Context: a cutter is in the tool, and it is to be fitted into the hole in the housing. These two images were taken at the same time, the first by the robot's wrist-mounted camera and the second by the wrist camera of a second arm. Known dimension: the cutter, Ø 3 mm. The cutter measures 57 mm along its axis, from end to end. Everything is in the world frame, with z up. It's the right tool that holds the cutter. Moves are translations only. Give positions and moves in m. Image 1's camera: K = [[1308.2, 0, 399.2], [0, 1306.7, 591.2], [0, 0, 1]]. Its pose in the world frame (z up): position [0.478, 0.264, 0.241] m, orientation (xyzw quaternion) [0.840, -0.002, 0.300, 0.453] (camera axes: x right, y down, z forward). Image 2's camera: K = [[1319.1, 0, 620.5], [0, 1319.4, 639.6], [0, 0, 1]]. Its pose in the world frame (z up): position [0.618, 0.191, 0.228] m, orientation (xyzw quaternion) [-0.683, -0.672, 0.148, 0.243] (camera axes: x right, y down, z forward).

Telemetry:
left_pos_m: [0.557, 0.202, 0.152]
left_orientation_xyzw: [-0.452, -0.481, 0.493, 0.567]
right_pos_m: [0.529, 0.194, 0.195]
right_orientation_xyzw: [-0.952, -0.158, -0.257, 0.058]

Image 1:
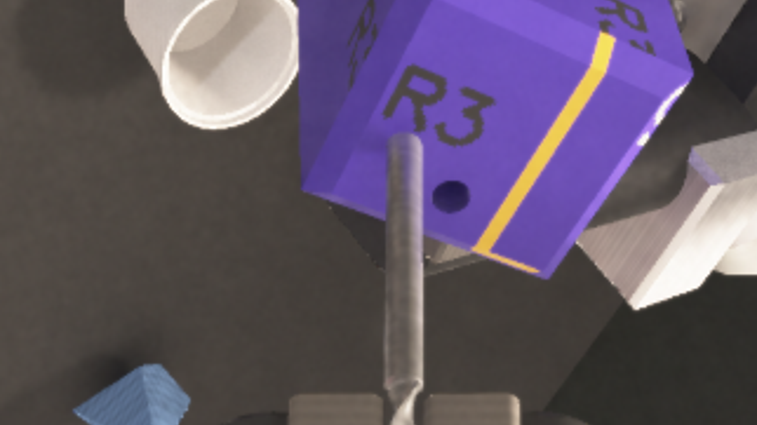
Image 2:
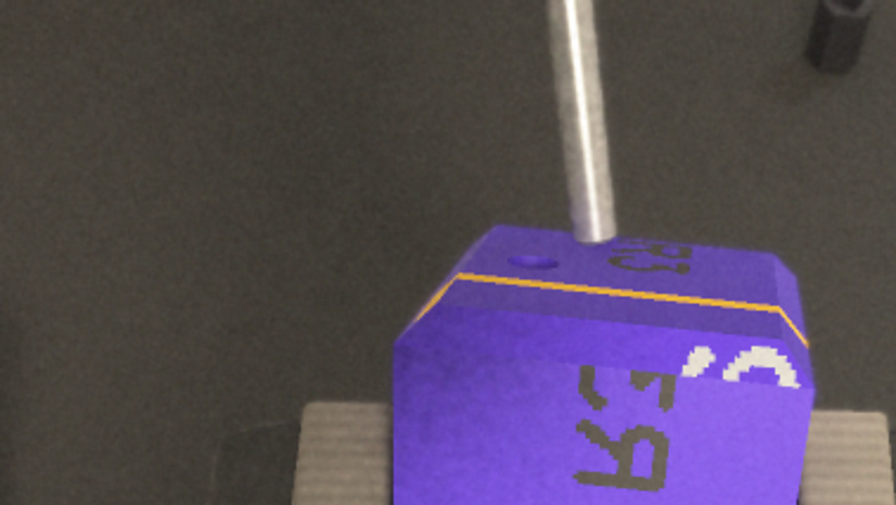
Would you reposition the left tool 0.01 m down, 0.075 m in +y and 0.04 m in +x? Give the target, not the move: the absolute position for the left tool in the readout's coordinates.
[0.597, 0.277, 0.142]
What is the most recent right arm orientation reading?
[-0.952, -0.158, -0.257, 0.058]
